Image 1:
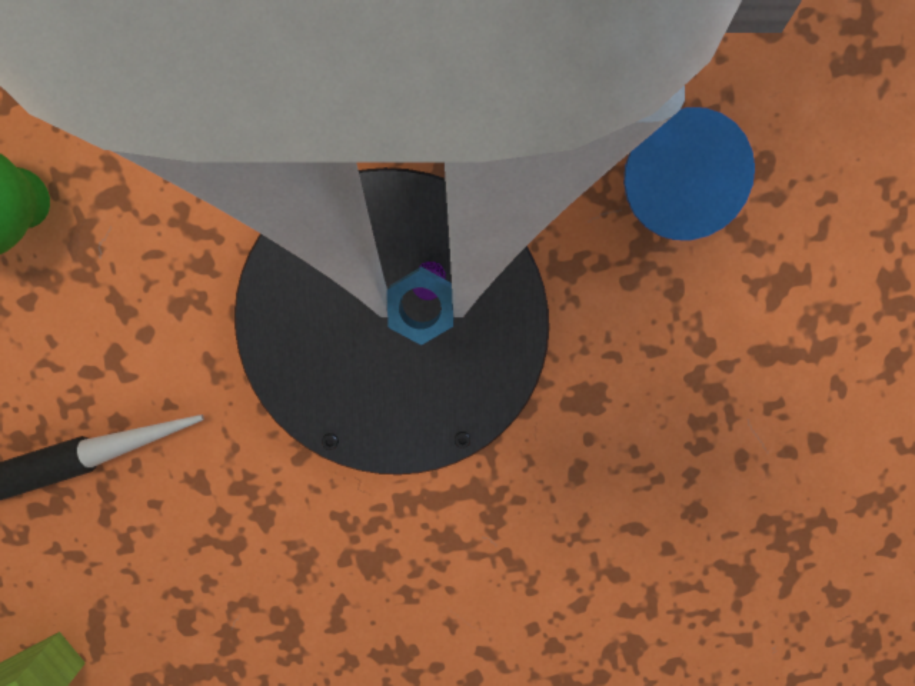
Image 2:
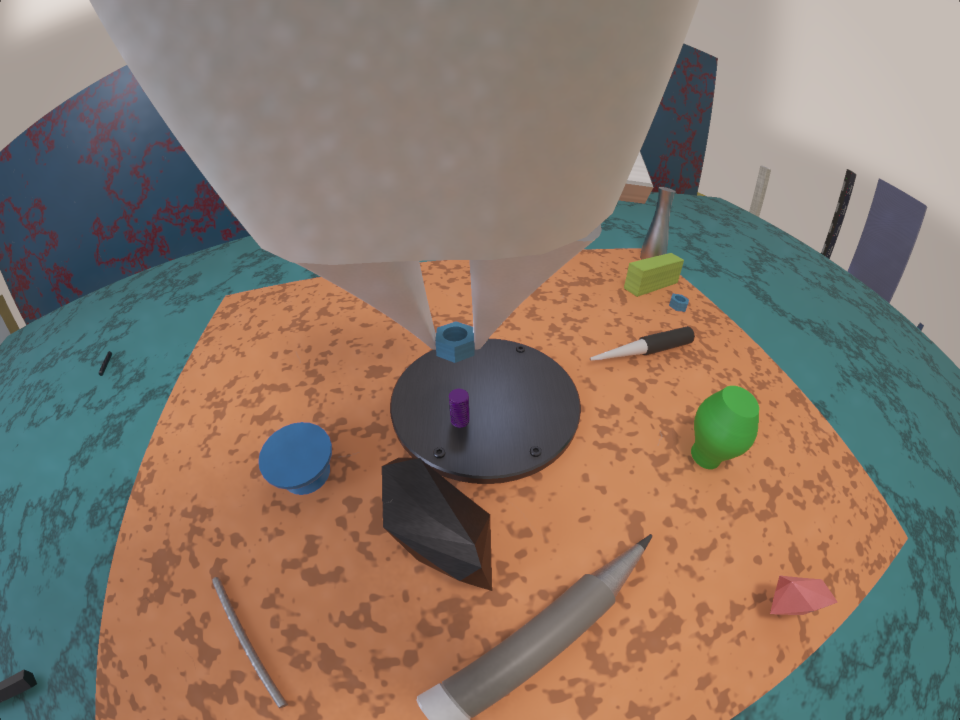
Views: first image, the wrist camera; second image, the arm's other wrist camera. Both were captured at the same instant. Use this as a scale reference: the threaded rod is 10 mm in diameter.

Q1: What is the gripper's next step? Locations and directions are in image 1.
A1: It's lined up and straight, so slide it straight on.
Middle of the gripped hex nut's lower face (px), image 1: (422, 302)
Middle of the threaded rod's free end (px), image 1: (427, 284)
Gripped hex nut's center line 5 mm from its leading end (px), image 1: (421, 305)
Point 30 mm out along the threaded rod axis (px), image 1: (421, 303)
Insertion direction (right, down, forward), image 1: [0.00, -0.23, 0.97]
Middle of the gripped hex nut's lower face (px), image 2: (455, 349)
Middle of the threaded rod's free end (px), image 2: (458, 395)
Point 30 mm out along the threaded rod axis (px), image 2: (456, 346)
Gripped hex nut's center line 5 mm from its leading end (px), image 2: (455, 340)
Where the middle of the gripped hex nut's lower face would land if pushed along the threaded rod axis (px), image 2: (458, 395)
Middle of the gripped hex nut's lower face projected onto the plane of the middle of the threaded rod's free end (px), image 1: (428, 285)
